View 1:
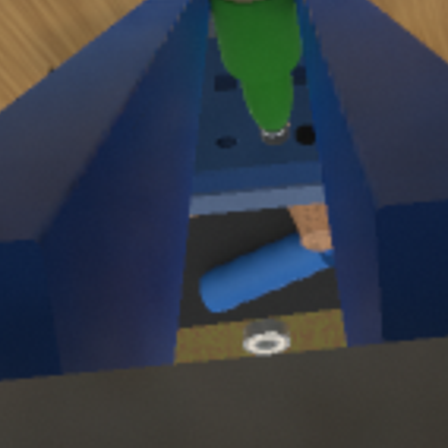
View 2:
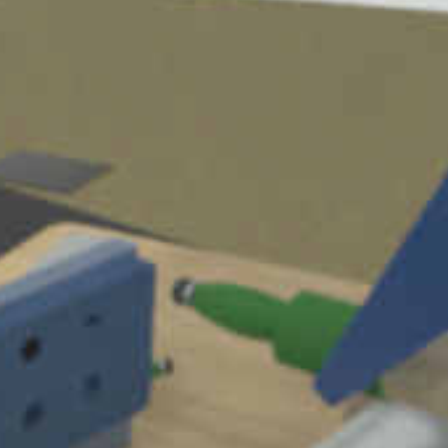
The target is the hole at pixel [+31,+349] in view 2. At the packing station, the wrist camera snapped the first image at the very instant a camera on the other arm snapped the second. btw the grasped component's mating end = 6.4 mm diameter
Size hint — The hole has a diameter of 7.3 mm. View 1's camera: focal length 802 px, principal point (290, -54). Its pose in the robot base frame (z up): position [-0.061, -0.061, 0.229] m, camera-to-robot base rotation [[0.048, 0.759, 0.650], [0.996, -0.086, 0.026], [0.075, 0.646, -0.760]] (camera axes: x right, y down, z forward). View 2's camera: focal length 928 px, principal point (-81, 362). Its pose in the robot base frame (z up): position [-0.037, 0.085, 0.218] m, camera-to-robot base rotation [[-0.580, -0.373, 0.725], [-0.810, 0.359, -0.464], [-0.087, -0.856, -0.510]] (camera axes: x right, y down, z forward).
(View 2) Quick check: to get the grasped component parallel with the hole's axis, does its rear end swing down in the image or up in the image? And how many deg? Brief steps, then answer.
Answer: Tip at (179, 290)
50 mm back along its center line: (400, 361)
If it were straight, that would be at (393, 376)
The difference has a component of 16.4 px up in the image
At about 5.57 px/mm, that's 16.4 / 5.57 = 2.9 mm
Its rear end leans asin(2.9 / 50) = 3° that way, so its tip points down in the image
Answer: Down, 3 degrees
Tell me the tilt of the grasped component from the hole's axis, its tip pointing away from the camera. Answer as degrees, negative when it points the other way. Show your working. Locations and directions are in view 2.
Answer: Tip at (179, 290)
50 mm back along its center line: (400, 361)
If it were straight, that would be at (393, 376)
The difference has a component of 0.1 px away from the camera
At about 2.28 px/mm, that's 0.1 / 2.28 = 0.0 mm
Its rear end leans asin(0.0 / 50) = 0° that way
Answer: 0
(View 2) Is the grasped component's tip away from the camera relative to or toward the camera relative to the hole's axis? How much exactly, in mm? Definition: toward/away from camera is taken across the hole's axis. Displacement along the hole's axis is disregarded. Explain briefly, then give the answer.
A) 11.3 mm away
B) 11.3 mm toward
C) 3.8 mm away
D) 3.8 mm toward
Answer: View 2: tip at (179, 290), hole at (31, 349)
View 1: tip at (275, 133), hole at (307, 134)
Let g be the gap along the axis, d the offset away from view 2's camera, and s the offset downward in view 2
s ≈ -28.1 mm
In view 2 it looks 22.5 mm out along the axis: 0.76 g + 0.65 d + 0.05 s = 22.5
In view 1 it looks -7.0 mm across the axis (right is positive): -0.82 d + 0.58 s = -7.0
Solving: g = 41.2 mm, d = -11.3 mm
Answer: B
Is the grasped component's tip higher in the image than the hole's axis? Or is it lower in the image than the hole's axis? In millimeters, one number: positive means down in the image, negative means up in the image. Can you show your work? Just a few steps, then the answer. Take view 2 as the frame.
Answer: Tip at (179, 290), hole at (31, 349)
Gap along the axis ≈ 41.2 mm
Pushed straight in, it lands at (52, 238)
Its miss has a component of 108.8 px up in the image
Scale that way ≈ 3.87 px/mm
Offset = 108.8 / 3.87 = 28.1 mm
Answer: -28.1
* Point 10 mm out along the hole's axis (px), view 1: (305, 112)
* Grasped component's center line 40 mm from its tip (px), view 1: (255, 12)
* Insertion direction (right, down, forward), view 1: [0.05, 0.76, 0.65]
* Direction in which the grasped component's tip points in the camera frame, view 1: [0.08, 0.72, 0.68]
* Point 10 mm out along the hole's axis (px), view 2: (57, 363)
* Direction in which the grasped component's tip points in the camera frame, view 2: [-0.60, -0.32, 0.73]
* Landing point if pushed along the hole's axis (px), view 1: (285, 232)
